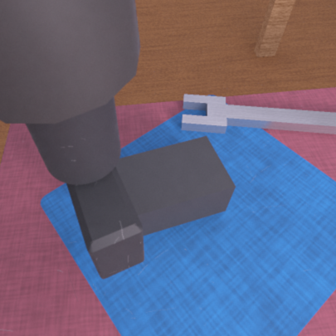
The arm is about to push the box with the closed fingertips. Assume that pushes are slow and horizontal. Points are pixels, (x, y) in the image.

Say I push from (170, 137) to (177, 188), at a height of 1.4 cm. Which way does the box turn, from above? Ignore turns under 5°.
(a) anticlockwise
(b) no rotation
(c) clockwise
c
